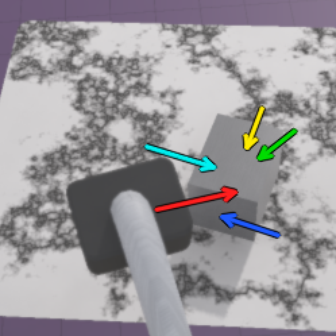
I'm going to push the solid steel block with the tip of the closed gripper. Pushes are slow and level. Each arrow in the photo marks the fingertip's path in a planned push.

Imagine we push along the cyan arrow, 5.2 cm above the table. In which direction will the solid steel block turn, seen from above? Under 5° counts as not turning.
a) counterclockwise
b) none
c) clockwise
a
